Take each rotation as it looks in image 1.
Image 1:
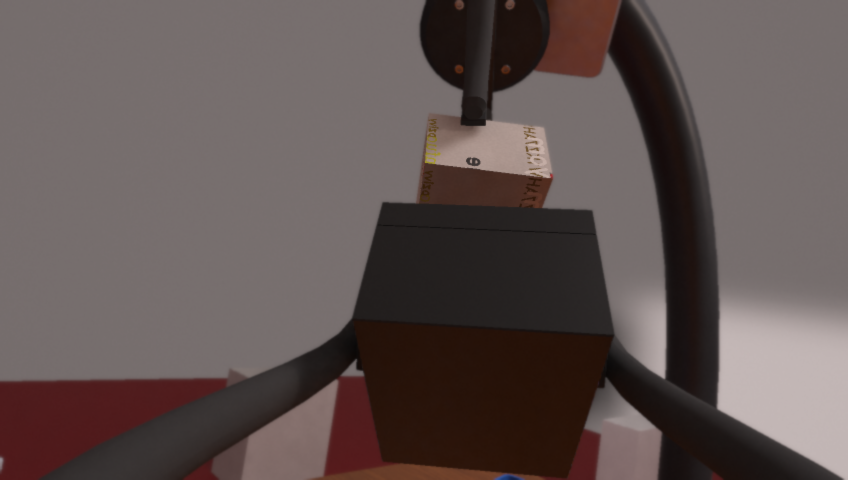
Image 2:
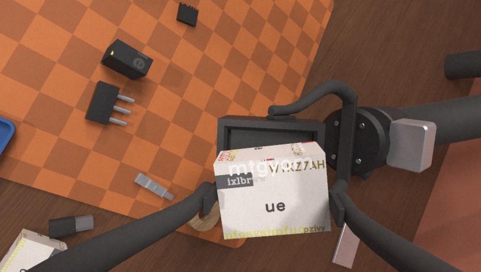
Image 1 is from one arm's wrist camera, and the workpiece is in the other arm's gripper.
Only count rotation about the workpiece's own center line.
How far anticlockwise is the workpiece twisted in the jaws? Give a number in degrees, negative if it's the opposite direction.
-9

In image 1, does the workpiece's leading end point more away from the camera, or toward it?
Toward
